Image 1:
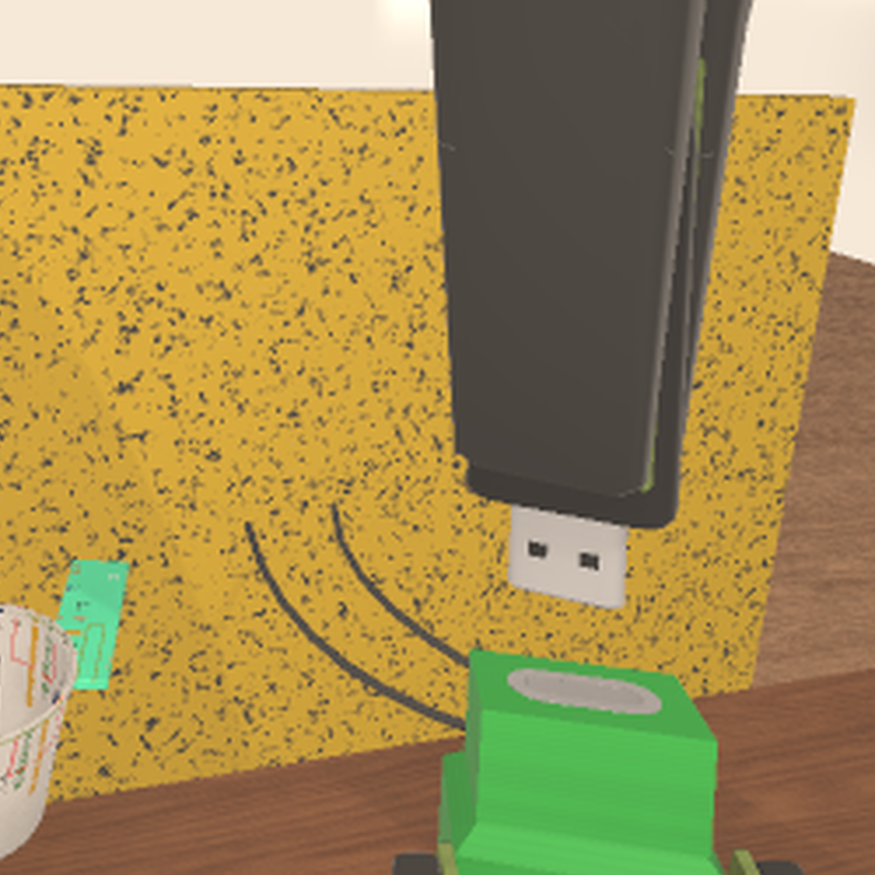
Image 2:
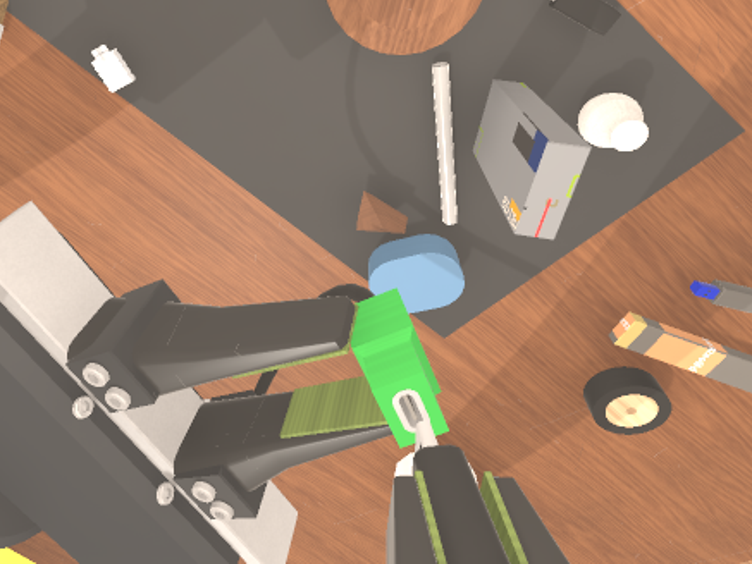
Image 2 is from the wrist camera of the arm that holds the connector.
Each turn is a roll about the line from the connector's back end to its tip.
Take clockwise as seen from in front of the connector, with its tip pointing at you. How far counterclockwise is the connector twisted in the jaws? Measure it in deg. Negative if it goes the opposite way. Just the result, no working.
-5
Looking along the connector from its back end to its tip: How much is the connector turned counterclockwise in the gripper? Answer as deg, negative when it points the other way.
5
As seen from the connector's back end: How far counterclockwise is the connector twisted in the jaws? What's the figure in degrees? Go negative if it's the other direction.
5
